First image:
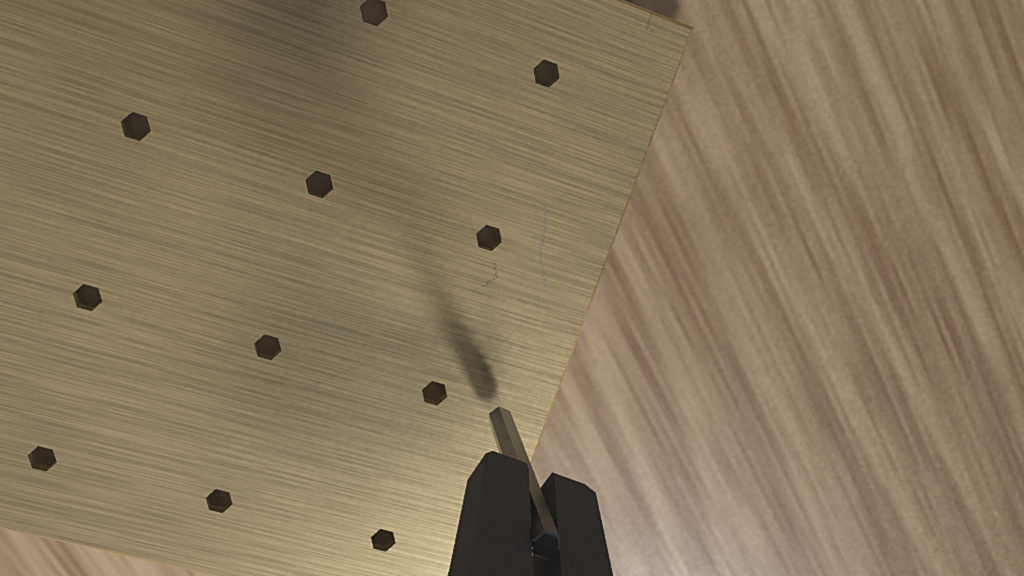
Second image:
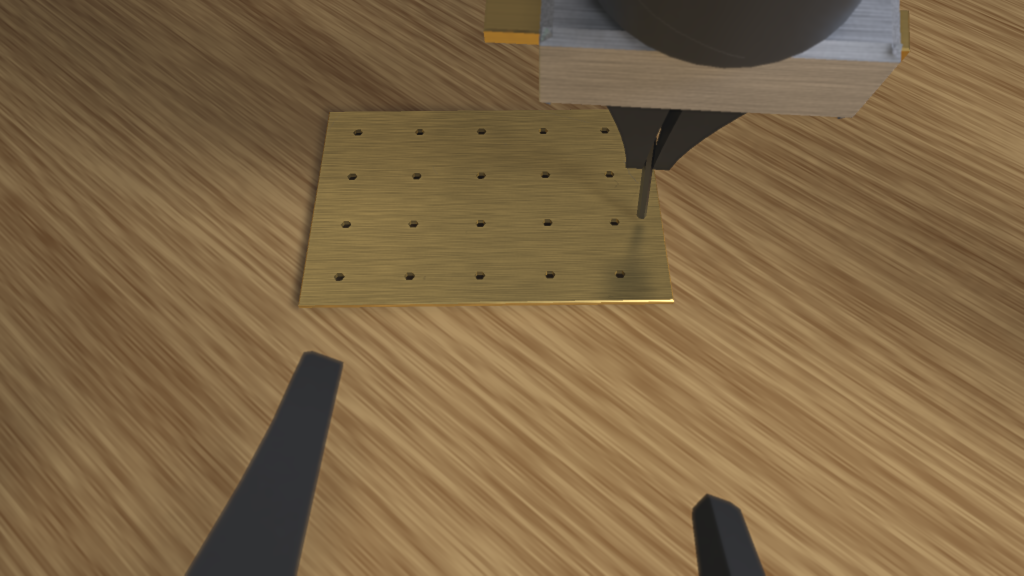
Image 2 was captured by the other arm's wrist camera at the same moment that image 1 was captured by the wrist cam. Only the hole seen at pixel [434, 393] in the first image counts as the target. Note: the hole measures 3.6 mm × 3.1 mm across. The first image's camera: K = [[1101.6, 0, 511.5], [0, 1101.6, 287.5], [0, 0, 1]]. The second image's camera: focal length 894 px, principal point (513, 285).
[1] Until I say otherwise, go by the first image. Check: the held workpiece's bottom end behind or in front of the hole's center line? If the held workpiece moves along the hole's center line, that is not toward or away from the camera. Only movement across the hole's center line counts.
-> Behind
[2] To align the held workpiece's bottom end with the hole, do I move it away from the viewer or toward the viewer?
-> Toward
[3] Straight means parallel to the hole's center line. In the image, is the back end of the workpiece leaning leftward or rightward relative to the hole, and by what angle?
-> Leftward, 2°
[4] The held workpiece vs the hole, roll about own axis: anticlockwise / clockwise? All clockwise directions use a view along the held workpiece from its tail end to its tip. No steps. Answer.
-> Clockwise
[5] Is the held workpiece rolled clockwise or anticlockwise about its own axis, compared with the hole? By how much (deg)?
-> Clockwise, 5°
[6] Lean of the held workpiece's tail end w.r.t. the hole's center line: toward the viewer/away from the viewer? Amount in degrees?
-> Toward, 1°
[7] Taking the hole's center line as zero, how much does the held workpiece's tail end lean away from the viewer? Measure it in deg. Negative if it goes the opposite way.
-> -1
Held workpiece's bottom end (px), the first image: (499, 417)
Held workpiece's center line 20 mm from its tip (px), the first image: (522, 479)
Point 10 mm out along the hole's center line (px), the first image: (442, 420)
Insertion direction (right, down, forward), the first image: [-0.17, -0.25, 0.95]
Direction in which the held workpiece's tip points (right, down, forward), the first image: [-0.14, -0.25, 0.96]
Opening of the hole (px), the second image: (614, 221)
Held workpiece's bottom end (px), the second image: (641, 215)
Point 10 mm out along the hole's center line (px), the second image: (617, 202)
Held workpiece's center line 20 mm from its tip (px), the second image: (646, 174)
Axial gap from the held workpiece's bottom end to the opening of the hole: 3 mm
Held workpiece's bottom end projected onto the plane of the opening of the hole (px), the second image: (640, 221)
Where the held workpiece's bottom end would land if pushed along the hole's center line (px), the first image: (496, 409)
